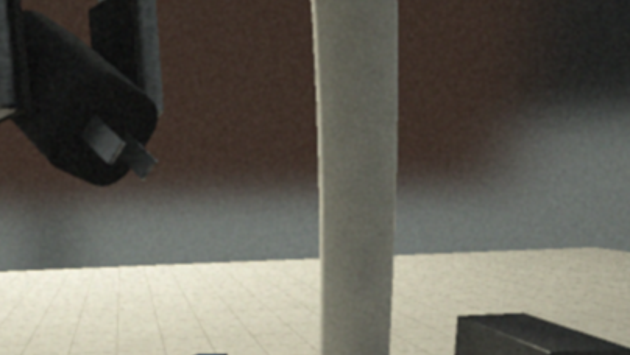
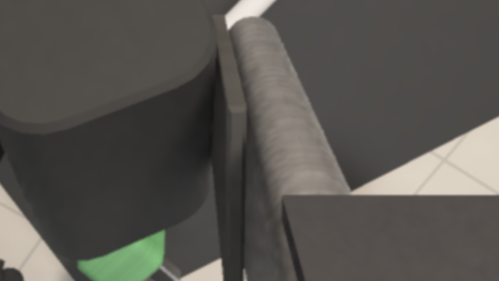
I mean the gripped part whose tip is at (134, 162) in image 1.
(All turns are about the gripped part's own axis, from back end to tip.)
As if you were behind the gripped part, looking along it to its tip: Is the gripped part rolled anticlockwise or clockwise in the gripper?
Anticlockwise
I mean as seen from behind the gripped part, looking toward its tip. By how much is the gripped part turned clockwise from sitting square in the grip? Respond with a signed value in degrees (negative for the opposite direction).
-23
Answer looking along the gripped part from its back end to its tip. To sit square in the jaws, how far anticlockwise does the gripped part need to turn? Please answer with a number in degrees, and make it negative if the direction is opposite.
-23
